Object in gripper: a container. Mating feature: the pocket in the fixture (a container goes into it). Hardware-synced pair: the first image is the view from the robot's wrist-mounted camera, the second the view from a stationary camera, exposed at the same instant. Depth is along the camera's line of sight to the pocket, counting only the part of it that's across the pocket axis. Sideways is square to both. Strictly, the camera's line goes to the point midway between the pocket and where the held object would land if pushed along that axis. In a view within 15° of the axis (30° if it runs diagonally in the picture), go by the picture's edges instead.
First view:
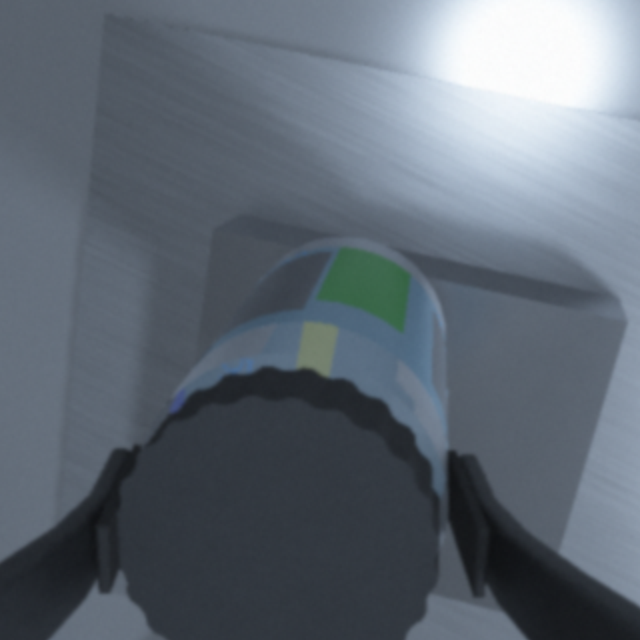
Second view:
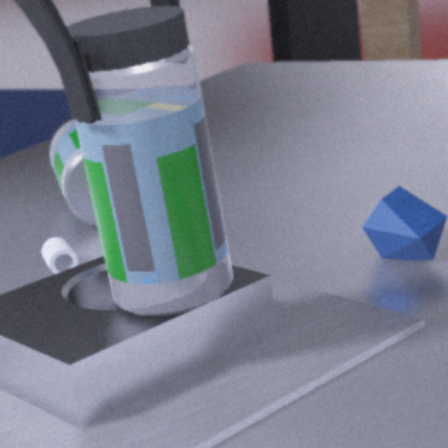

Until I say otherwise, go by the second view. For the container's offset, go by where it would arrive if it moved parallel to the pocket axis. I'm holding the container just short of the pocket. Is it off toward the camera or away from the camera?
It's off toward the camera.
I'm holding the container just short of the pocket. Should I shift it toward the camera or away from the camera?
I should shift it away from the camera.
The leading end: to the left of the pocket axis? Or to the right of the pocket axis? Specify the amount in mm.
Right, 14 mm
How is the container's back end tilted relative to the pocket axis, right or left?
Left
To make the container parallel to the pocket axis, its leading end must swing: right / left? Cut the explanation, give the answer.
Left
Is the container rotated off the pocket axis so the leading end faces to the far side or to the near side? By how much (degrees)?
Far side, 3°
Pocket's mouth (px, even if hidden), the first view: (323,429)
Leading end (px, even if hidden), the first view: (345,333)
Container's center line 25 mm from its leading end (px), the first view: (334,367)
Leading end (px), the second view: (173,289)
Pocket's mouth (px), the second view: (134,281)
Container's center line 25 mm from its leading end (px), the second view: (161,227)
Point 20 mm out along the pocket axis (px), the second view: (127,232)
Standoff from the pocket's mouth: 2 mm
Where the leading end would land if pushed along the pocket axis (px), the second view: (174,295)
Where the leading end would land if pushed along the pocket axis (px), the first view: (347,331)
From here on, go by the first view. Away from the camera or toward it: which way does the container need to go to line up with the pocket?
away
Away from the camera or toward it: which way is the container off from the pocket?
toward
